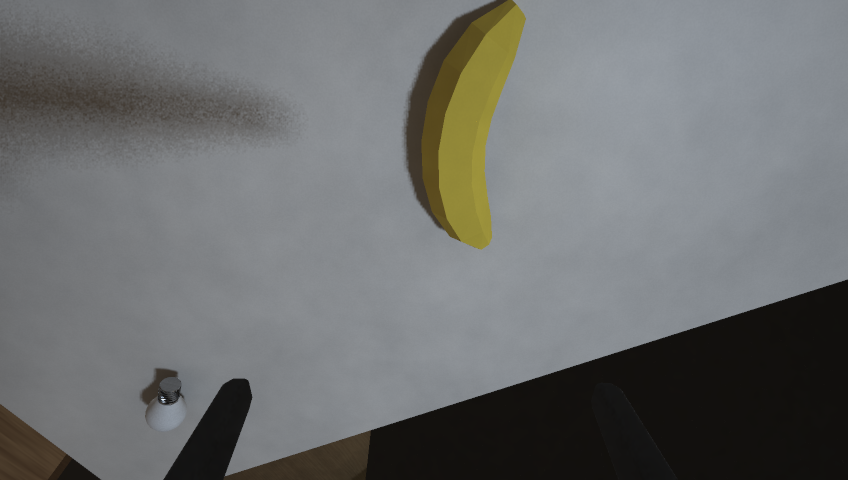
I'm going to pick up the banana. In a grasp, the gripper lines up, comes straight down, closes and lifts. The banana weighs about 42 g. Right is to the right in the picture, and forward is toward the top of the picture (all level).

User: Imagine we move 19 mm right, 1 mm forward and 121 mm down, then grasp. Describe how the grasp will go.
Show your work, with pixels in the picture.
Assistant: Open fingertips: (393, 155) and (545, 159)
Their height above the table: 28 mm
Way in: clear.
Between the pads: nothing. They close 4 mm short of it.
Answer: The fingers miss it, and close on air.

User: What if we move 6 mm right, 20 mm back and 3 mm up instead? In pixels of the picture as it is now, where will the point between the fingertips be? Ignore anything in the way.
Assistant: (453, 473)

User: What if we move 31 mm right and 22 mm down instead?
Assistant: (561, 314)

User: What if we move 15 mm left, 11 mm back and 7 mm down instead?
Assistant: (351, 405)

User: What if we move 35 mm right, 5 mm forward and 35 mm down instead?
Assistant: (567, 262)

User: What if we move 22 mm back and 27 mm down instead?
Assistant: (422, 371)

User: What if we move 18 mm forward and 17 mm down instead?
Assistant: (422, 256)

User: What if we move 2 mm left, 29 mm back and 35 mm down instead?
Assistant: (415, 364)

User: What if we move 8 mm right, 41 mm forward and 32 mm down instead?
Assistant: (460, 119)
